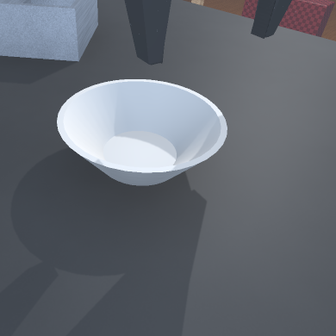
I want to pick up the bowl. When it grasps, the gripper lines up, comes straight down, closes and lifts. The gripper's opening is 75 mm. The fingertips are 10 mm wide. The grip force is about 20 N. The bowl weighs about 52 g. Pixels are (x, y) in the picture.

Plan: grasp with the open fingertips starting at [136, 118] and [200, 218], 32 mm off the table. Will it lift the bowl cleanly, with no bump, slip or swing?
No.
